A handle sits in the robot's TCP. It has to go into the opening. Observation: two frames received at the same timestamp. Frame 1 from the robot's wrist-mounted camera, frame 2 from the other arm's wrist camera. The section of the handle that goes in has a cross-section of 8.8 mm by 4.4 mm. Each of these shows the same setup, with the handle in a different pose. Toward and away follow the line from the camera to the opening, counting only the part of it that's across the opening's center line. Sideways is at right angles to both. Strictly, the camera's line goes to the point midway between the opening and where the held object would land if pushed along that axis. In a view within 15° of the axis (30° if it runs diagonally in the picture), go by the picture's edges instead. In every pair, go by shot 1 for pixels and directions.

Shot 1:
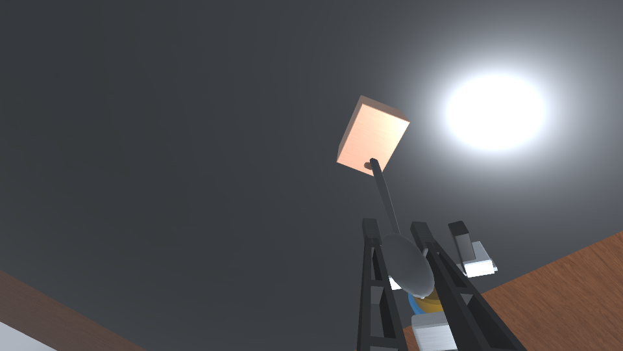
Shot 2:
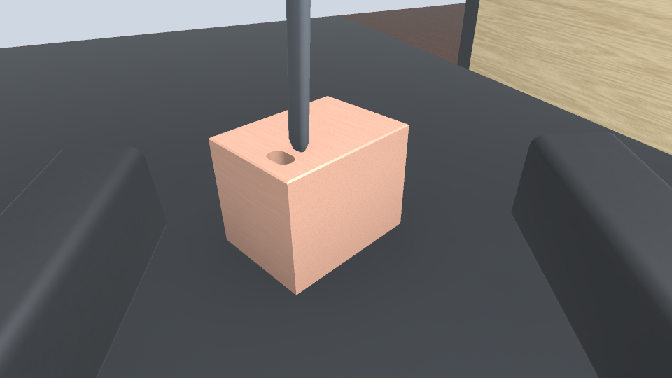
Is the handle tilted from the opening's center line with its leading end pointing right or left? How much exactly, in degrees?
left, 2.9°
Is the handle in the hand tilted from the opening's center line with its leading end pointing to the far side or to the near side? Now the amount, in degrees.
far side, 0.1°
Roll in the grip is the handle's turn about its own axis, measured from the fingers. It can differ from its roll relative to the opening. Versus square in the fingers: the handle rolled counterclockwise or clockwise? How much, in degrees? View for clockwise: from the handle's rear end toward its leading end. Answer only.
clockwise, 12.9°
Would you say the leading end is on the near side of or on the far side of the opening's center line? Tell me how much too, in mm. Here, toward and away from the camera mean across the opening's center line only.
near side, 7.0 mm
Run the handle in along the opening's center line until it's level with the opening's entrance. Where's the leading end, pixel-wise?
[373, 159]

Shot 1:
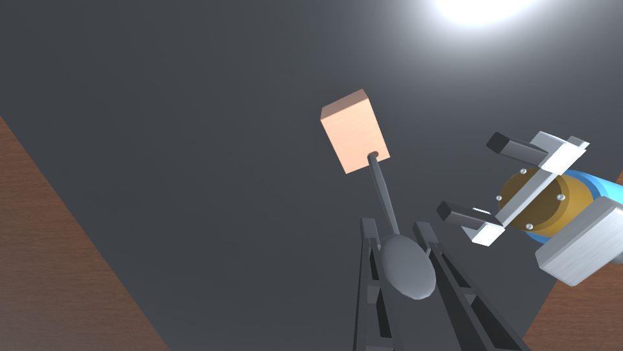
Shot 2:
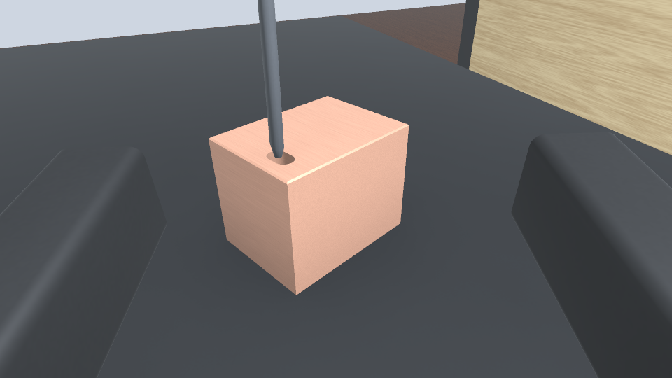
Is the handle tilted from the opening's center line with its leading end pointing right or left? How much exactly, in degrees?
right, 0.1°
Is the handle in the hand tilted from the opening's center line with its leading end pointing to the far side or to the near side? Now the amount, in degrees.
far side, 0.9°
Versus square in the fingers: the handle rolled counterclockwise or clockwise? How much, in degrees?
0.0°
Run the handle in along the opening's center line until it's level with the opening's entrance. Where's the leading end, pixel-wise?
[370, 155]

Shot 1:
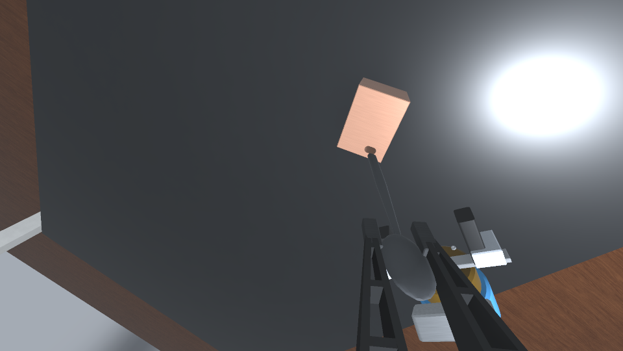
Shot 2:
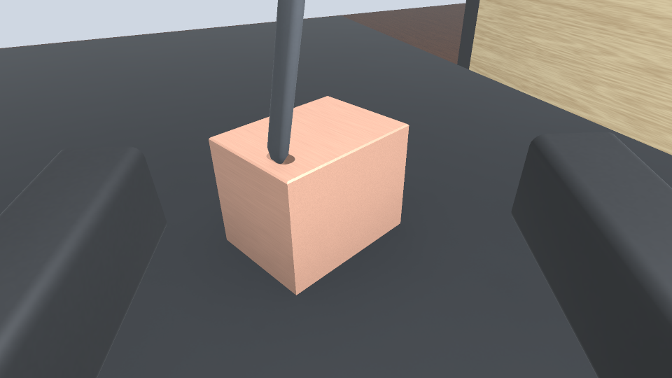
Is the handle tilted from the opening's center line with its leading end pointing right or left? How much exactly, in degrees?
left, 10.8°
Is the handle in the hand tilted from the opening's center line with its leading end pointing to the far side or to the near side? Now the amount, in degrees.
far side, 0.4°
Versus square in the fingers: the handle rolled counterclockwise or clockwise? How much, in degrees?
clockwise, 10.7°
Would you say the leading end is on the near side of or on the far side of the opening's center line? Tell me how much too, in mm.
far side, 4.2 mm
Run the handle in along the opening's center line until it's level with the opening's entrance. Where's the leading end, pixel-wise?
[371, 154]

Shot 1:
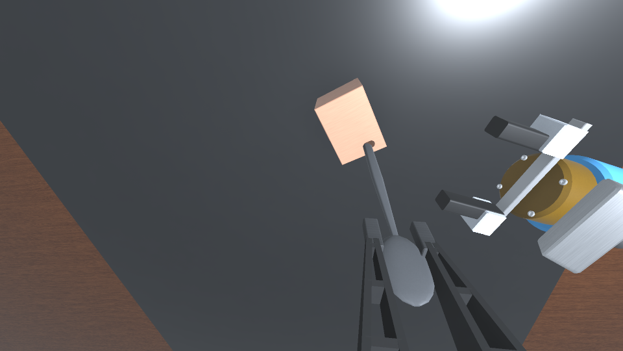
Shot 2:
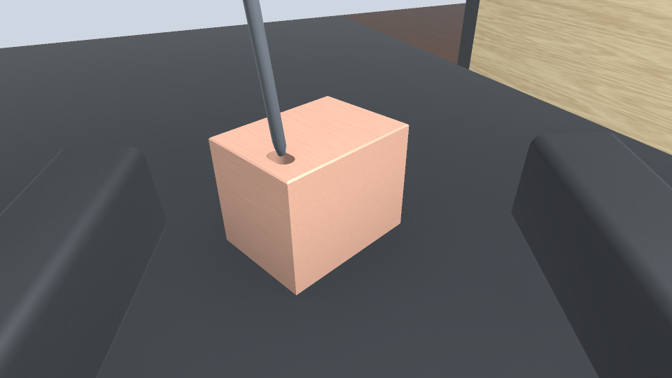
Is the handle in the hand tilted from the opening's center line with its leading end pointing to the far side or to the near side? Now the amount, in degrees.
near side, 6.2°
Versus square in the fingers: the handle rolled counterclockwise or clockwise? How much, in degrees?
clockwise, 0.1°
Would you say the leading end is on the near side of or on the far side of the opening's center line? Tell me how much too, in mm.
near side, 1.6 mm
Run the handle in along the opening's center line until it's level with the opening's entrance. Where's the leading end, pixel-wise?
[366, 144]

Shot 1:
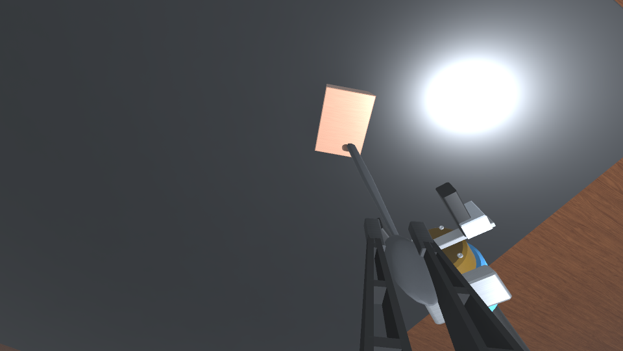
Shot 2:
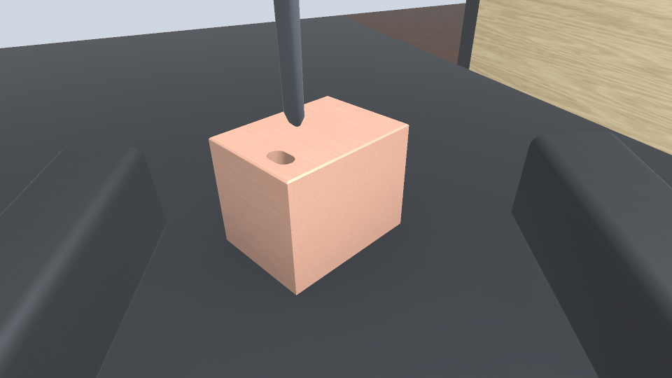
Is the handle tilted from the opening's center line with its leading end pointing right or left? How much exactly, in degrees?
left, 5.8°
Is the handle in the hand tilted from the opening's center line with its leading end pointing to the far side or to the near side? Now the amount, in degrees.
near side, 13.6°
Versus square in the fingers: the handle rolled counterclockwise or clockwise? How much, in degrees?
clockwise, 8.1°
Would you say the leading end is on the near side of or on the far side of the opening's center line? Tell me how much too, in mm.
near side, 6.5 mm
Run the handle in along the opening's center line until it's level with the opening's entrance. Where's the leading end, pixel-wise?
[349, 141]
